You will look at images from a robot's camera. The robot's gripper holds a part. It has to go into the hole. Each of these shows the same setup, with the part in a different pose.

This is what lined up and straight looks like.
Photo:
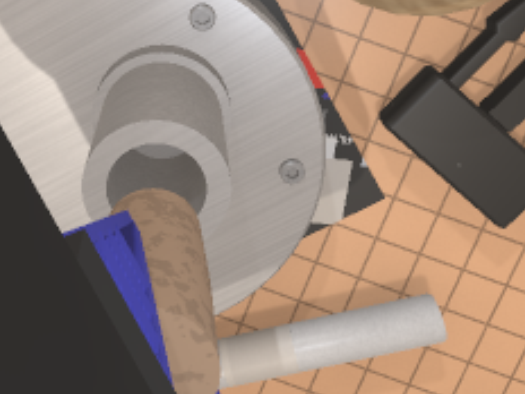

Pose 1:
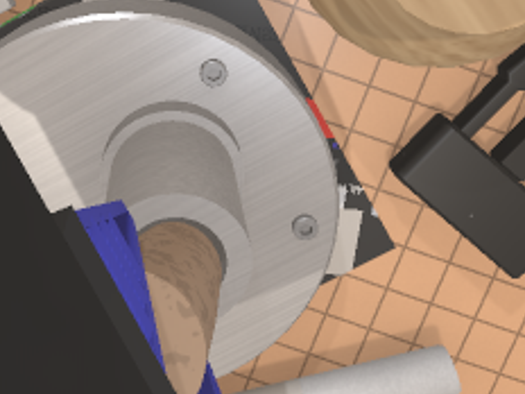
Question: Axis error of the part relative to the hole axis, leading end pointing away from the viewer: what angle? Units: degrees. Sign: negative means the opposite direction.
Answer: 18.2
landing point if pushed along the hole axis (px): [174, 246]
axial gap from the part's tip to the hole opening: 5.8 mm

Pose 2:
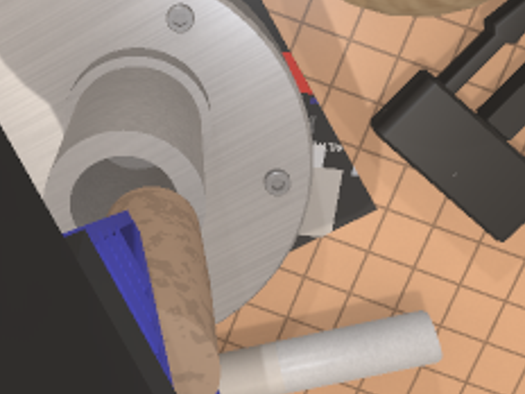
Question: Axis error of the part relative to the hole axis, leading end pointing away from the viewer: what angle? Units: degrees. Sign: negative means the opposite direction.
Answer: -0.8
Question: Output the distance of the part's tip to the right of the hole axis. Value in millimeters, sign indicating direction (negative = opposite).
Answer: 4.5
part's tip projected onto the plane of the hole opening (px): [153, 216]
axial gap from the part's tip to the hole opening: 3.1 mm

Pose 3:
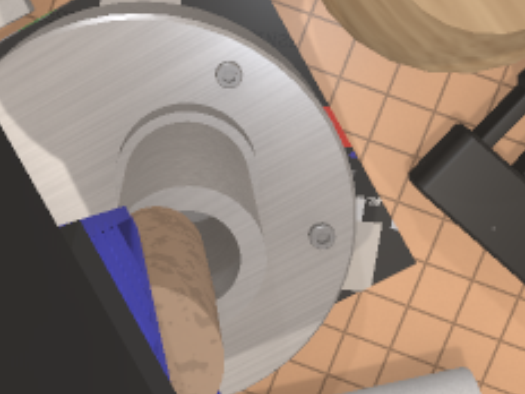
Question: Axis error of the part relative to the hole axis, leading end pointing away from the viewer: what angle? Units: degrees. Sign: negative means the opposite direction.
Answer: 6.3
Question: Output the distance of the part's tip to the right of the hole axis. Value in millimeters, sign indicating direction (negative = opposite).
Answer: -4.7
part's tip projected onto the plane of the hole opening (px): [158, 235]
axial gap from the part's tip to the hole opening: 4.6 mm
